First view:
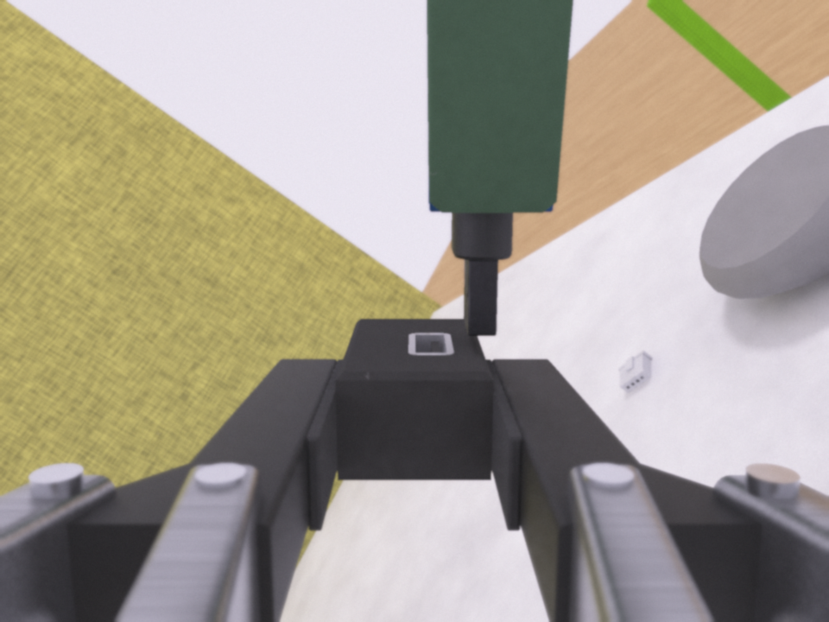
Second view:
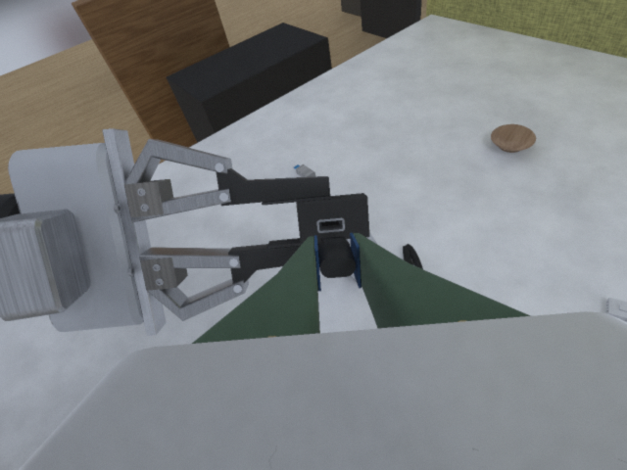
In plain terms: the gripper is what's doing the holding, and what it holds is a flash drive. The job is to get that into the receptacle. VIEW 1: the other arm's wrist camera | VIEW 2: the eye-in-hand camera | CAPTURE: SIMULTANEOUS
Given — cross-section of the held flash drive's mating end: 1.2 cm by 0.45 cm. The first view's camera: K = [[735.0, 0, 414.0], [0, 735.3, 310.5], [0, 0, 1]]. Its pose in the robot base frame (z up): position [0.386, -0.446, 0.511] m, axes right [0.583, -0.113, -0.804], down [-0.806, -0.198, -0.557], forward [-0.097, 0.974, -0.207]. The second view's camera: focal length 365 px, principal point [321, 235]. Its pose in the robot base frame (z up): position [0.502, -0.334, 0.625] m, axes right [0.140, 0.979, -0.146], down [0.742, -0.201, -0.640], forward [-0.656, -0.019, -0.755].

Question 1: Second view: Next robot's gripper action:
Move the flash drive 1.0 mm left and 7.9 mm toward the top of the picture. Then slide it straight in.

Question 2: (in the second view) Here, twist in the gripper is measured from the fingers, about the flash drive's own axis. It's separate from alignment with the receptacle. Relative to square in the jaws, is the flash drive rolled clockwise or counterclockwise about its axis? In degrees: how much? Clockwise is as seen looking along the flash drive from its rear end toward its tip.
0°

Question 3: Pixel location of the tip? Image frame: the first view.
[479, 327]

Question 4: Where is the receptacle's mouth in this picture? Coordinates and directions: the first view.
[430, 343]

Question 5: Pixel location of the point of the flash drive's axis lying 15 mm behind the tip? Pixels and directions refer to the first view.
[481, 235]

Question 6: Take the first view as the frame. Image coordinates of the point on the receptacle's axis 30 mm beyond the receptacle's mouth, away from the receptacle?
[431, 155]

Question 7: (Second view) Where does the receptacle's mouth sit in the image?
[330, 225]

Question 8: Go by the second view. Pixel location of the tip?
[333, 241]

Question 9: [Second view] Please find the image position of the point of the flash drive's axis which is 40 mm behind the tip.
[337, 264]

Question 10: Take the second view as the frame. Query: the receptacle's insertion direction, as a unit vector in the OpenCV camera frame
[-0.03, -0.23, 0.97]

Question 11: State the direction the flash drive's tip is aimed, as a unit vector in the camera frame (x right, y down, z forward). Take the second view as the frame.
[-0.01, -0.23, 0.97]

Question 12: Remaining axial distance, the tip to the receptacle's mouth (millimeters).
2.7 mm

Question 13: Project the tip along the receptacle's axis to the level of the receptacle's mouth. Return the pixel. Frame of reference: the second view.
[332, 239]

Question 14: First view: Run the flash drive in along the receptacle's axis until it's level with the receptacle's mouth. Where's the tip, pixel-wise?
[479, 343]

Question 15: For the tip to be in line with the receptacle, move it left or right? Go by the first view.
left

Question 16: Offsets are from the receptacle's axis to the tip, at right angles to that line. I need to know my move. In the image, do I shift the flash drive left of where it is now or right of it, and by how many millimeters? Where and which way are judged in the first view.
Left of it, 7.9 mm
